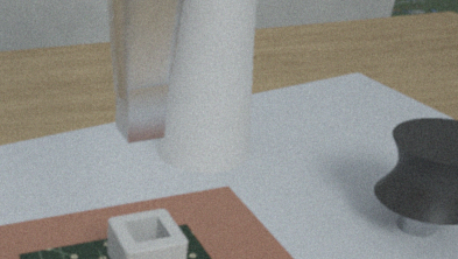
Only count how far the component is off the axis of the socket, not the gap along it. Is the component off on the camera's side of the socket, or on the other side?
the other side

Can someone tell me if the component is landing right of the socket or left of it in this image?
It's landing left of it.
